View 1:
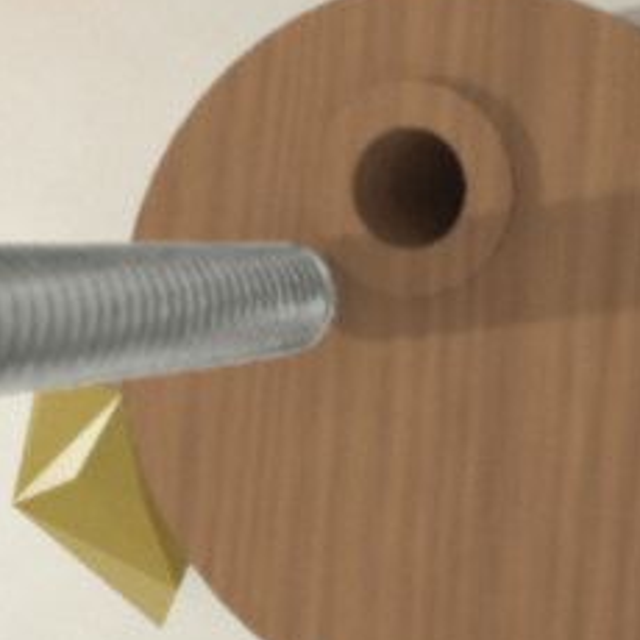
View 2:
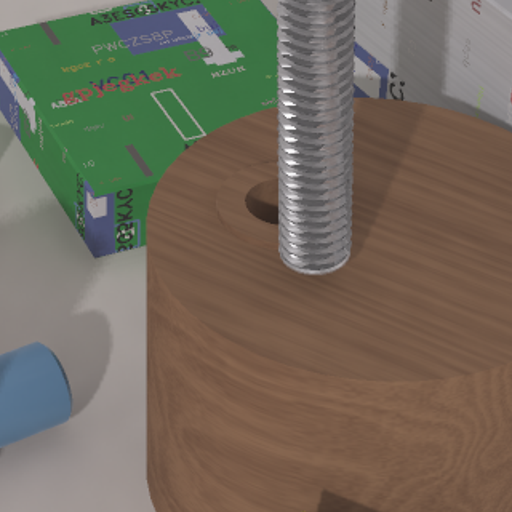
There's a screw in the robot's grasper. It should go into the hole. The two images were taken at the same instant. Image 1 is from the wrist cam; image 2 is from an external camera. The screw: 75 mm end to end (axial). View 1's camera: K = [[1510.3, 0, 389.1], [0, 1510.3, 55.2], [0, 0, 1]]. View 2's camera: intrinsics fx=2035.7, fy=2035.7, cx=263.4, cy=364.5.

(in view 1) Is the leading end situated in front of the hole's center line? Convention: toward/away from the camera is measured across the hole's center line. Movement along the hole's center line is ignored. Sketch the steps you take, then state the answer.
View 1: leading end at (288,298), hole at (408,188)
View 2: leading end at (315,254), hole at (283,201)
Let g be the gap along the axis, d the offset away from view 1's camera, and s the offset downward in view 1
s ≈ 10.2 mm
In view 1 it looks 13.2 mm out along the axis: 0.35 g + 0.93 d - 0.08 s = 13.2
In view 2 it looks -8.3 mm out along the axis: 0.8 g - 0.58 d - 0.17 s = -8.3
Solving: g = 2.1 mm, d = 14.3 mm
=> no
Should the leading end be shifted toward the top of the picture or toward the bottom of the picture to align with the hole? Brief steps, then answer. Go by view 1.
Leading end at (288,298), hole at (408,188)
Gap along the axis ≈ 2.2 mm
Pushed straight in, it lands at (296,296)
Its miss has a component of 95.6 px toward the bottom of the picture
Scale that way ≈ 9.38 px/mm
Offset = 95.6 / 9.38 = 10.2 mm
=> up
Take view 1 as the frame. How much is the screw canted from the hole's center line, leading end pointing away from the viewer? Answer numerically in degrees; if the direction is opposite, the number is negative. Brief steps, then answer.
Leading end at (288,298)
30 mm back along its center line: (135,309)
If it were straight, that would be at (143,324)
The difference has a component of 6.7 px away from the viewer
At about 9.77 px/mm, that's 6.7 / 9.77 = 0.7 mm
Its rear end leans asin(0.7 / 30) = 1° that way, so its leading end points toward the viewer
=> -1
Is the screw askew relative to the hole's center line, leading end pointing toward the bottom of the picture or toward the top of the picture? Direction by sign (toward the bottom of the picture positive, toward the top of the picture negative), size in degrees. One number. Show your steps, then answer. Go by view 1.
Leading end at (288,298)
30 mm back along its center line: (135,309)
If it were straight, that would be at (143,324)
The difference has a component of 15.9 px toward the top of the picture
At about 11.36 px/mm, that's 15.9 / 11.36 = 1.4 mm
Its rear end leans asin(1.4 / 30) = 3° that way, so its leading end points toward the bottom of the picture
=> 3
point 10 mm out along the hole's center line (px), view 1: (373,189)
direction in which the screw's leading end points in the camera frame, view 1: [0.39, 0.11, 0.91]
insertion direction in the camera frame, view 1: [0.37, 0.07, 0.93]
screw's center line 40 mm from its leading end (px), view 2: (315,46)
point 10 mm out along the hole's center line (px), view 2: (286,153)
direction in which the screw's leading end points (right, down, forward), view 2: [0.01, 0.74, 0.67]
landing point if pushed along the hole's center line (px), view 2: (314,264)
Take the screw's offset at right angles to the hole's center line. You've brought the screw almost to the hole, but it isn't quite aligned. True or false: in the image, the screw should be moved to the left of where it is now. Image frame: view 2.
True
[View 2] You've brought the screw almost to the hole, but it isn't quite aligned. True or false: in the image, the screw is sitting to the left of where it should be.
False
